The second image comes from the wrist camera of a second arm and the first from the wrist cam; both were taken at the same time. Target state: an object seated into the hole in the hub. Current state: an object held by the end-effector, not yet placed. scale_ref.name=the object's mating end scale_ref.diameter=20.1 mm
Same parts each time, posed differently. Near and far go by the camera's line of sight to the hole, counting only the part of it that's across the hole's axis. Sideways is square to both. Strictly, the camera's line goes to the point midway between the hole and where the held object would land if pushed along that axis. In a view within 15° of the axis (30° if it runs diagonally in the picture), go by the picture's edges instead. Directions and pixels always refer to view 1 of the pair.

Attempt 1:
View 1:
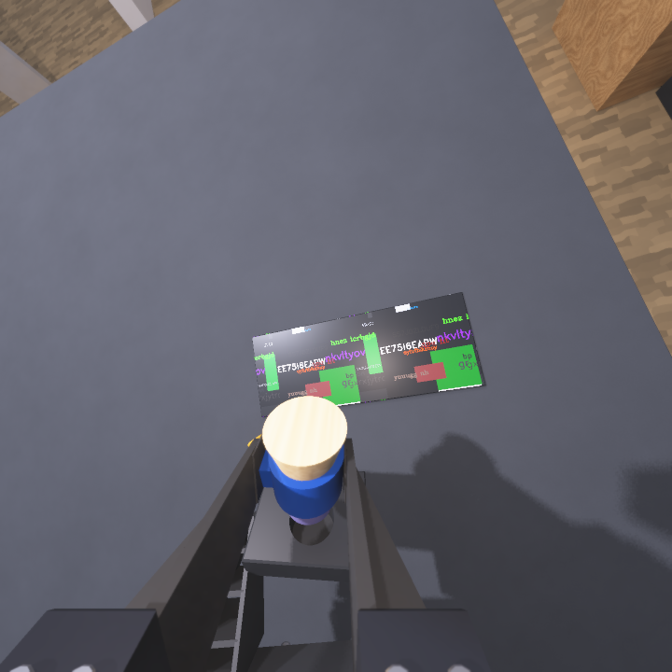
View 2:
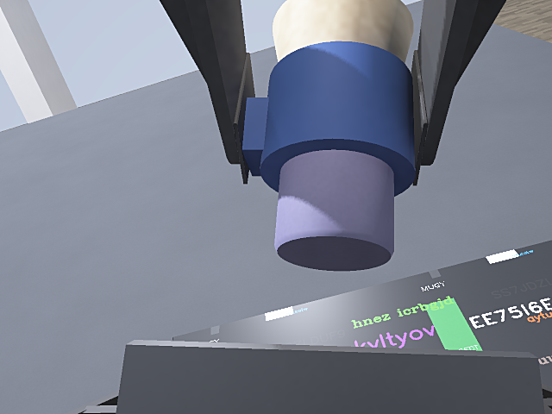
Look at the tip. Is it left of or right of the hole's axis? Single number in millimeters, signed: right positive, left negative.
0
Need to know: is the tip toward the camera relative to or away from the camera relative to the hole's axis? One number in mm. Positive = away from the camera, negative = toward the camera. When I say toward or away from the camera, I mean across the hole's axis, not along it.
0
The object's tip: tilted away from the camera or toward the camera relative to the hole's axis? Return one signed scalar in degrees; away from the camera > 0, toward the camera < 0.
-1
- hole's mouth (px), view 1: (311, 517)
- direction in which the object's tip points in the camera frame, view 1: [-0.02, 0.86, 0.50]

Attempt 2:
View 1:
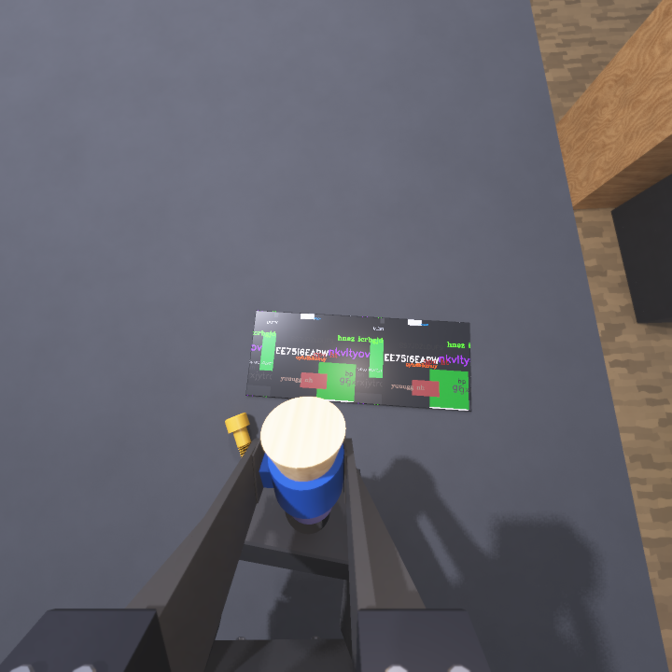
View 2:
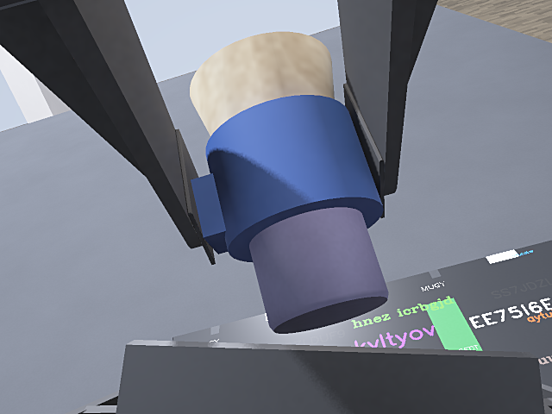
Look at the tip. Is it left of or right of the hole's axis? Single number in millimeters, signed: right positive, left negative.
0
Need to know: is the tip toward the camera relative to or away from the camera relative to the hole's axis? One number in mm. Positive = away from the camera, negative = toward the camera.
0
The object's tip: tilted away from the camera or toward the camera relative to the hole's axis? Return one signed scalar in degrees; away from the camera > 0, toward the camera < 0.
8
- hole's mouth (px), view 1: (308, 505)
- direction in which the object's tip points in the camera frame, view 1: [0.00, 0.86, 0.52]
